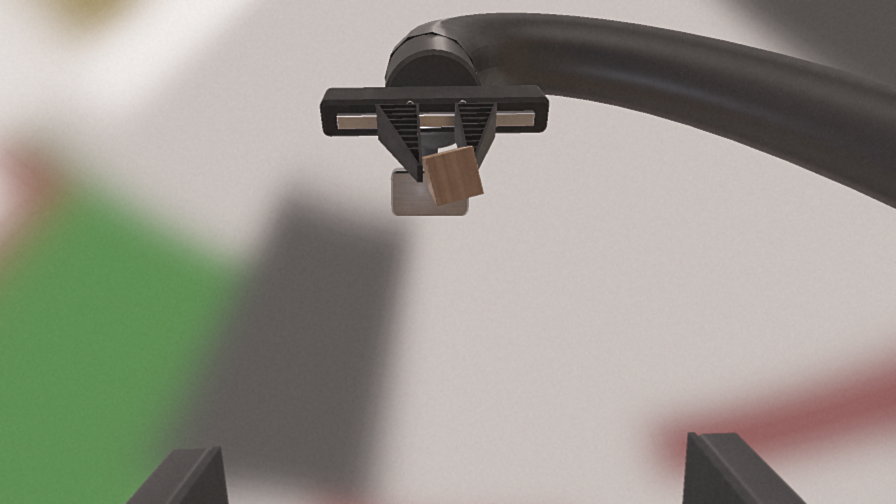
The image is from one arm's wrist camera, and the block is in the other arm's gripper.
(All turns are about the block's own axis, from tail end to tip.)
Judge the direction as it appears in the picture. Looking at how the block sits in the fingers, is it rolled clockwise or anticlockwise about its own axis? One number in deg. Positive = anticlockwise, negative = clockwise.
13.2

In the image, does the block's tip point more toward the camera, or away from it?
Toward

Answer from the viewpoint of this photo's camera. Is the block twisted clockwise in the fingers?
No

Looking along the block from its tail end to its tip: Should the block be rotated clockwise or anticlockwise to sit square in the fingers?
Anticlockwise
